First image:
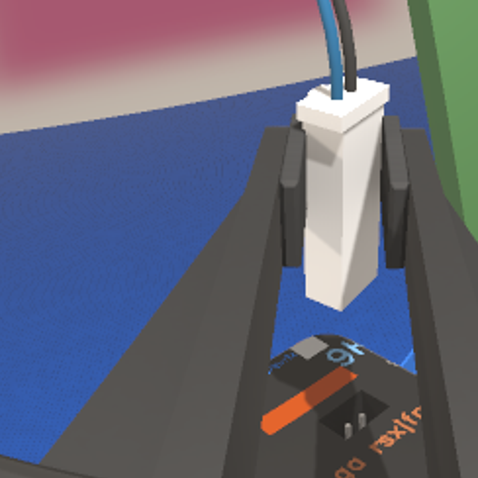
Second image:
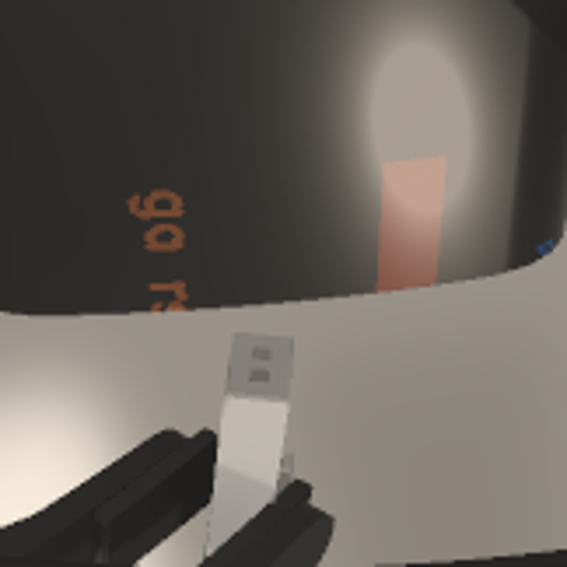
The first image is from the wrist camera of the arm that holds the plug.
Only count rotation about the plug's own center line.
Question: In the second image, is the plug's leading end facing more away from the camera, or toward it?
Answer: toward
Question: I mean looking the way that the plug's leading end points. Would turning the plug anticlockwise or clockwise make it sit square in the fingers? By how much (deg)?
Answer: anticlockwise, 32°
